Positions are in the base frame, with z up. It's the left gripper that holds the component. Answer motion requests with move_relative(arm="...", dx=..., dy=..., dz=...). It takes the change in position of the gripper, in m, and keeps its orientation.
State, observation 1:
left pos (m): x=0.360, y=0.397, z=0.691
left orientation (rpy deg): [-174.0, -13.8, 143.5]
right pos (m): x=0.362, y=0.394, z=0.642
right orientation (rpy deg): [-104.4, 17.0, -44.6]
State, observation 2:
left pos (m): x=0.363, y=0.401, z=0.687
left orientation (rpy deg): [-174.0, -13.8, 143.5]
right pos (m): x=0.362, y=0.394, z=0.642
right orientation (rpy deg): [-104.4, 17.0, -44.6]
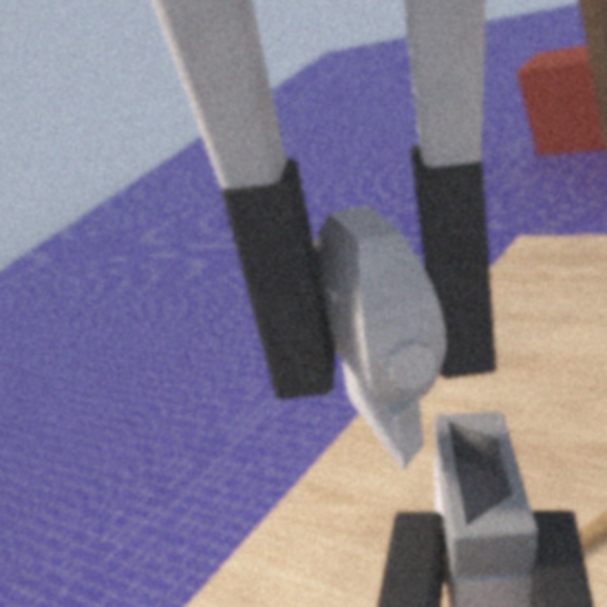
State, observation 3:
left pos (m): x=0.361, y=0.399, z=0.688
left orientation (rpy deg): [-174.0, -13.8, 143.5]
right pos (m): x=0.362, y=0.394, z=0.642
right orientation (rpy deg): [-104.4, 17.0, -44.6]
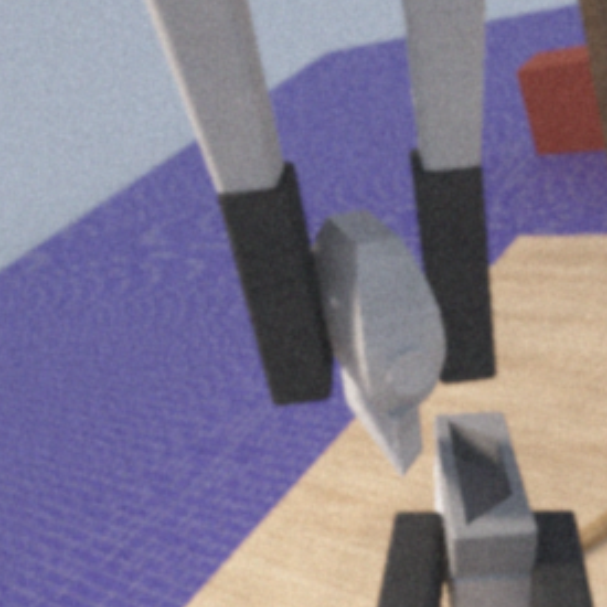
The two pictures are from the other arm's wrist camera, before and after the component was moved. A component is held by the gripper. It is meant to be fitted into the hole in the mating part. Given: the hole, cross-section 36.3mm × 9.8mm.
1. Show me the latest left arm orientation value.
[-174.0, -13.8, 143.5]

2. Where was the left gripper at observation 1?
x=0.360, y=0.397, z=0.691

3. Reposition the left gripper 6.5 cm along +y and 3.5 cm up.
move_relative(arm="left", dx=0.000, dy=0.065, dz=0.035)
